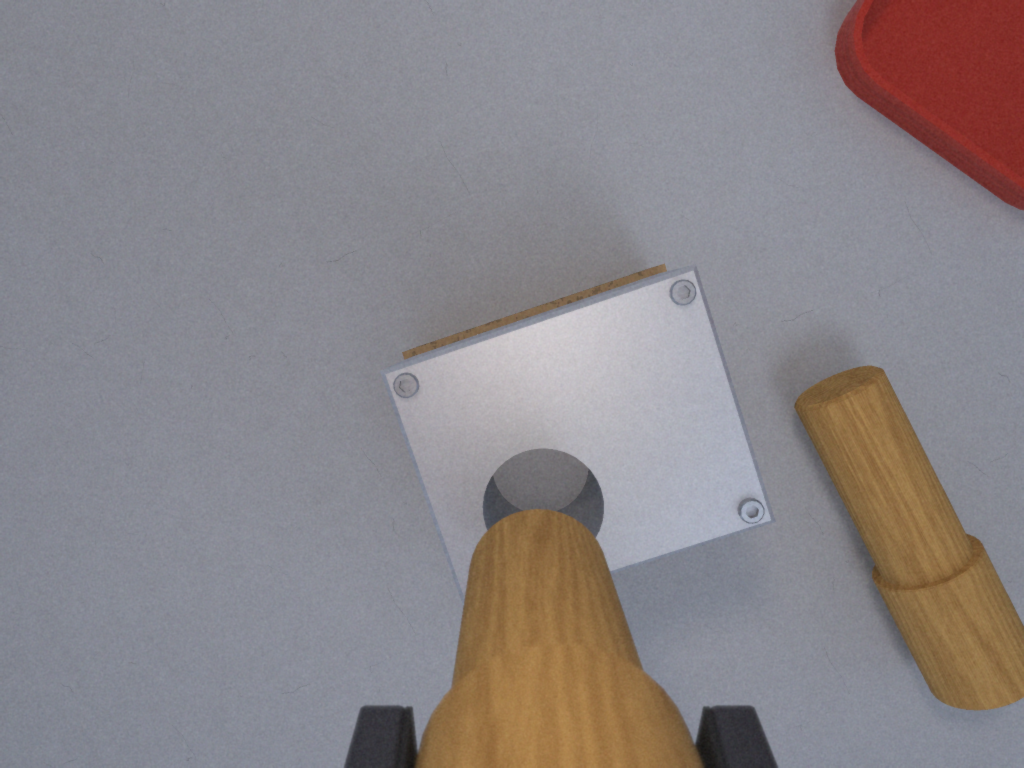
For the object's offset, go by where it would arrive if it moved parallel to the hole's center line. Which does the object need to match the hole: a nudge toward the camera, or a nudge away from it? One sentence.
It needs a nudge toward the camera.
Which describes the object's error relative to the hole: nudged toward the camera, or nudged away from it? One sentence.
It's nudged away from the camera.
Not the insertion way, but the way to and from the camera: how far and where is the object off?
7 mm too far from the camera
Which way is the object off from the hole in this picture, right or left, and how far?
Left, 2 mm
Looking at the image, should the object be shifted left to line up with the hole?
No
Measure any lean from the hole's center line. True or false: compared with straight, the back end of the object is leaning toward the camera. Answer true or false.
false
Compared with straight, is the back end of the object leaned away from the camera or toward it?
Away from the camera
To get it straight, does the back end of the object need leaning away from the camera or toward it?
Toward the camera
